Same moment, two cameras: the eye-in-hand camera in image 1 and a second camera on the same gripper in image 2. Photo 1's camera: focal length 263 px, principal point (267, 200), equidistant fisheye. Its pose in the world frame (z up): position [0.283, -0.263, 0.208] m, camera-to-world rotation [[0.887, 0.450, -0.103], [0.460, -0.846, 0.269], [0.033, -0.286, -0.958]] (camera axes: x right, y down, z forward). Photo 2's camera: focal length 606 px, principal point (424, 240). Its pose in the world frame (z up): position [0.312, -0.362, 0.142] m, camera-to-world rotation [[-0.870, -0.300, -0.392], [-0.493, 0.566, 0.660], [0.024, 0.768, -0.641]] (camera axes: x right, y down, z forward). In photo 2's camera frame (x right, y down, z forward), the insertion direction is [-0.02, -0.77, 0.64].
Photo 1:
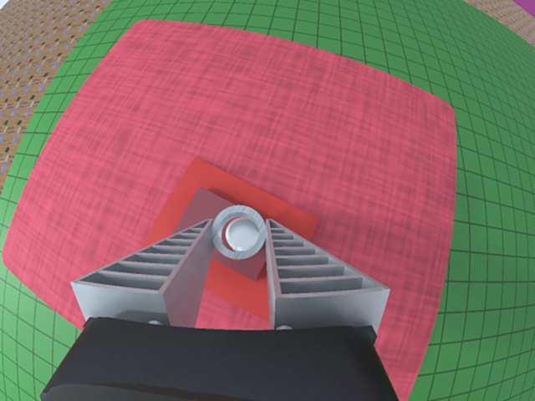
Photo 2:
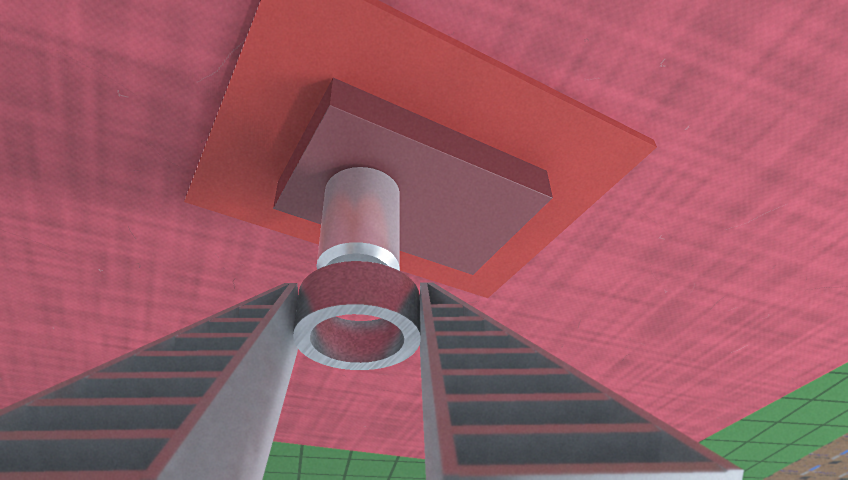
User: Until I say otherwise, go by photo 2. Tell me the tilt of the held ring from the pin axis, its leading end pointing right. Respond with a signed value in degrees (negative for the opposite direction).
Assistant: 0
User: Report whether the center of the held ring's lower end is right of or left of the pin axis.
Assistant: Right
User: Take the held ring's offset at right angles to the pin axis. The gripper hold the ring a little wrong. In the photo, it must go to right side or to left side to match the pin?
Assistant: Left side
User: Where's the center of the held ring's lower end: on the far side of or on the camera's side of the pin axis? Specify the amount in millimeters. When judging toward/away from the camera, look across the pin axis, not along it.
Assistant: 2.6 mm to the camera's side
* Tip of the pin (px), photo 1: (242, 233)
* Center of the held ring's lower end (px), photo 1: (240, 235)
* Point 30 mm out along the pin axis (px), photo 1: (239, 223)
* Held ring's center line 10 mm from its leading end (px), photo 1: (238, 232)
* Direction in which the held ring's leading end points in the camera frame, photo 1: [-0.03, 0.28, 0.96]
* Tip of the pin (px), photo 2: (357, 274)
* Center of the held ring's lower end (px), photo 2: (359, 297)
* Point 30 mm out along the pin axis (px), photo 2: (351, 379)
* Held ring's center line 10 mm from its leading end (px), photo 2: (357, 331)
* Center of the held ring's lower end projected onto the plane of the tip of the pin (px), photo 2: (361, 268)
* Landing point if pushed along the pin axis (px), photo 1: (241, 237)
